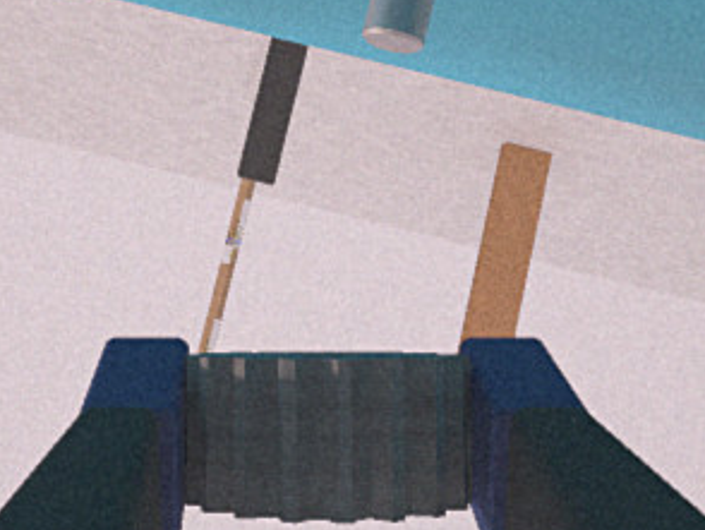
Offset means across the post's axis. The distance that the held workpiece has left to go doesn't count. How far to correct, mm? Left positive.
0.8 mm
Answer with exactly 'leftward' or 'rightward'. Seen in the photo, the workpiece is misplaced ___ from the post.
rightward
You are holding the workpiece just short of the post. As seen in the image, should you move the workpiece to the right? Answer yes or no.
No
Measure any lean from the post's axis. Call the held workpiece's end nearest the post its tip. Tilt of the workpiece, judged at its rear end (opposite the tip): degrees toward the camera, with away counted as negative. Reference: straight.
-4°
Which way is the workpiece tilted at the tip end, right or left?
Left
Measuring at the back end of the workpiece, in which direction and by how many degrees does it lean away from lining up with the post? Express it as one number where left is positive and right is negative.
-14°
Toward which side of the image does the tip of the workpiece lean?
Left
